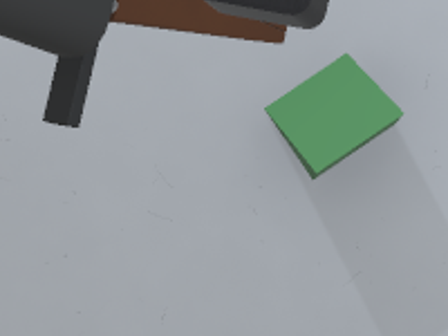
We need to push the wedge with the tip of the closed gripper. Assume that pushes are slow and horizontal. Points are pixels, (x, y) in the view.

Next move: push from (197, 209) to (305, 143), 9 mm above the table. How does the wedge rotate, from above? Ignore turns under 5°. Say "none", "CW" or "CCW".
none
